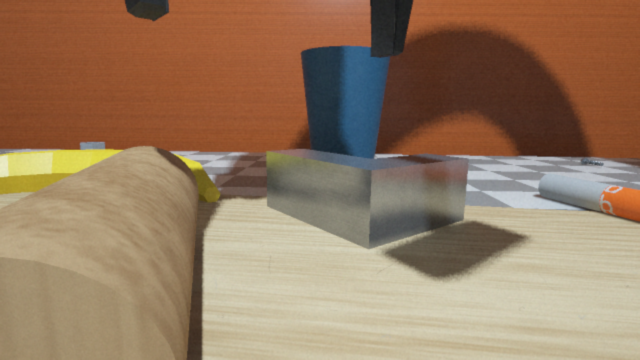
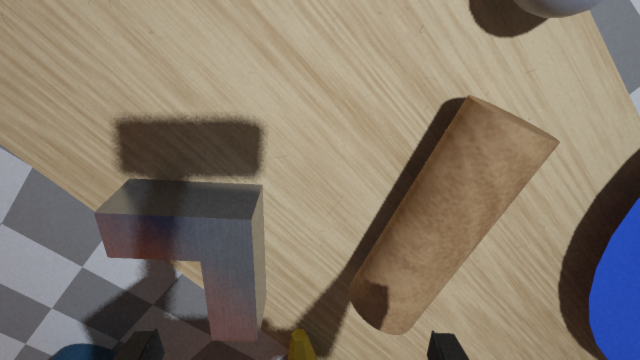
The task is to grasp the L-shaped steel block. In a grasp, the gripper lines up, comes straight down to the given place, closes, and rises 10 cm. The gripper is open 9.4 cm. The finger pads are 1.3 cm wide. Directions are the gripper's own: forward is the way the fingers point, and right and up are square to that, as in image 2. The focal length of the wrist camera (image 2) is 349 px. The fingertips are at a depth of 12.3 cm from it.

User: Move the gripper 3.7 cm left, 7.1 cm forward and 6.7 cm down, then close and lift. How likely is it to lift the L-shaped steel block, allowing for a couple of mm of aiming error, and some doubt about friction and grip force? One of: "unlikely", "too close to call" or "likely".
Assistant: too close to call

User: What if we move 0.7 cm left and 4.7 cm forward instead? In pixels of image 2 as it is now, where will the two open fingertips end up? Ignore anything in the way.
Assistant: (186, 253) and (386, 254)

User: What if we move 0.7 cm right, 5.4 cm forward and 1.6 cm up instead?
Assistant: (216, 216) and (418, 217)

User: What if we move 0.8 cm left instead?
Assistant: (137, 340) and (404, 342)

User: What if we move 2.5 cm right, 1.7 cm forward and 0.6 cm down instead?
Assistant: (244, 315) and (479, 316)

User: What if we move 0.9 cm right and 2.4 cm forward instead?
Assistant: (206, 290) and (435, 291)

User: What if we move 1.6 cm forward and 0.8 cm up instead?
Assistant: (172, 290) and (419, 291)
